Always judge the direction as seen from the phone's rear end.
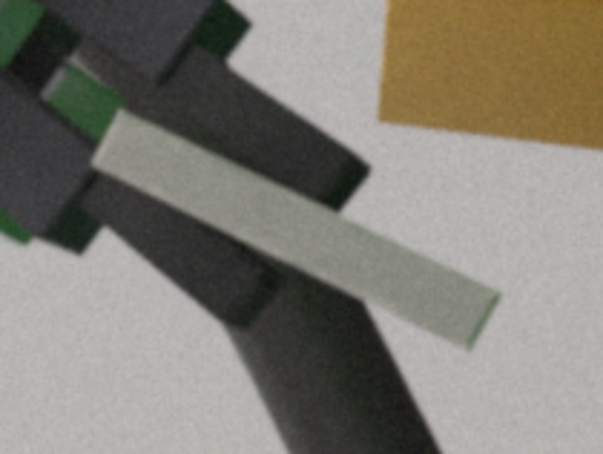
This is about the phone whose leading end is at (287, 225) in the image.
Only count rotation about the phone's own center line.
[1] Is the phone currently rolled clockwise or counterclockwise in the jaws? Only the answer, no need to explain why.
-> Clockwise

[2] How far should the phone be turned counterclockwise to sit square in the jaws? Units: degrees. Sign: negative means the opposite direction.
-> +10.1
